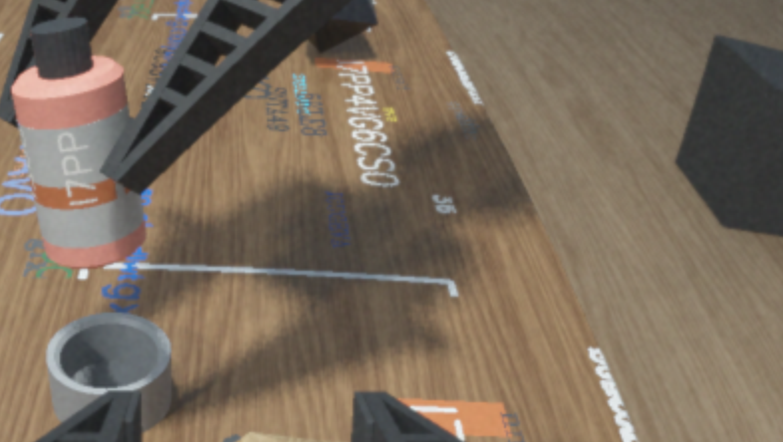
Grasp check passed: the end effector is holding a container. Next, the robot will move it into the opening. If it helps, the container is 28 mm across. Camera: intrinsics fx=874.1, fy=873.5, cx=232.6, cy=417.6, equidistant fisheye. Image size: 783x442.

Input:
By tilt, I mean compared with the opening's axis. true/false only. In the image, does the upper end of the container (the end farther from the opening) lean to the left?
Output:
true

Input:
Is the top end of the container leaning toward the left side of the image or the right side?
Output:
Left side

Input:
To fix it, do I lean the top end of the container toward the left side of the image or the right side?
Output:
Right side

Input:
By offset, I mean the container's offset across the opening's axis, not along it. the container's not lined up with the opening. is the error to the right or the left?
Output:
to the left

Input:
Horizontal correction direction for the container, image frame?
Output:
right

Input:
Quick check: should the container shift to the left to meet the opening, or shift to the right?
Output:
It should shift to the right.

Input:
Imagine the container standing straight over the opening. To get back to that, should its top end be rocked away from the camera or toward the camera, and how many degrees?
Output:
Toward the camera, 5.7 degrees.

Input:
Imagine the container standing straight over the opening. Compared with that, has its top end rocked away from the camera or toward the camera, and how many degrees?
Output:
Away from the camera, 5.7 degrees.

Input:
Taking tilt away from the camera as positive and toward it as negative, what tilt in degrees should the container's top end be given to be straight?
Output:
-5.7°

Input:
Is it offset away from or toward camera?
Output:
Toward

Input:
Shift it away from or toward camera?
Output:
Away
